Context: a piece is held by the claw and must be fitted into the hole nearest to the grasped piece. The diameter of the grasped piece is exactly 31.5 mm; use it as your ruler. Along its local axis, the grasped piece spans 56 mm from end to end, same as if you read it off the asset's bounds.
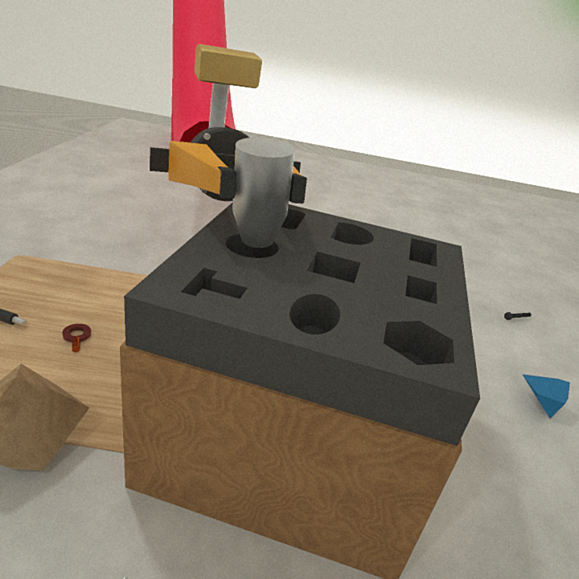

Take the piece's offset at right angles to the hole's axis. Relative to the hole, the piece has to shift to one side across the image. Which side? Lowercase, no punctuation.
left
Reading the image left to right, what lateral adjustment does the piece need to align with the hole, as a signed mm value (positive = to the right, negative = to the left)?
-2.7 mm
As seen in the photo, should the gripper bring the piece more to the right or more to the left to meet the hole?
It should bring it more to the left.
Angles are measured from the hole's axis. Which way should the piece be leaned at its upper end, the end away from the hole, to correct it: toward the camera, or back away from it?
Back away from it
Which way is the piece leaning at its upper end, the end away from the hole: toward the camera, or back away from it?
Toward the camera
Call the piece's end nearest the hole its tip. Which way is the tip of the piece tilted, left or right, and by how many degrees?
Right, 2 degrees
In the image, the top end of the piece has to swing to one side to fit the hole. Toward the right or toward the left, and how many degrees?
Toward the right, 2°
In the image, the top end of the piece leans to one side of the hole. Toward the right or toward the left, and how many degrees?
Toward the left, 2°
